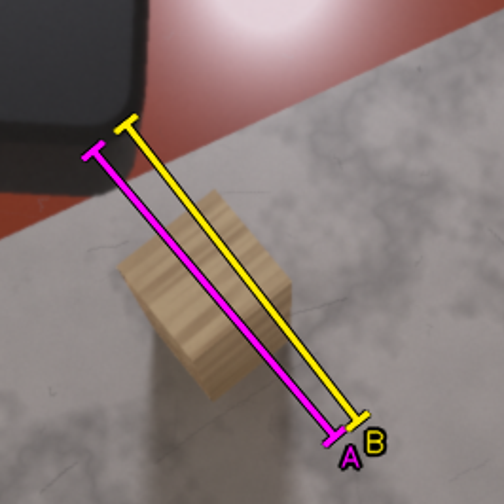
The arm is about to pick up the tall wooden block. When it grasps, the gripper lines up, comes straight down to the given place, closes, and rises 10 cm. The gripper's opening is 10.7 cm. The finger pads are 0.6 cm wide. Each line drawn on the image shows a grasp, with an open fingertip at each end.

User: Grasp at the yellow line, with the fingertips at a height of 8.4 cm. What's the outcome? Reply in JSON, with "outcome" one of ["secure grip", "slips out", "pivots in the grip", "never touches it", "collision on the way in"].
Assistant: {"outcome": "secure grip"}
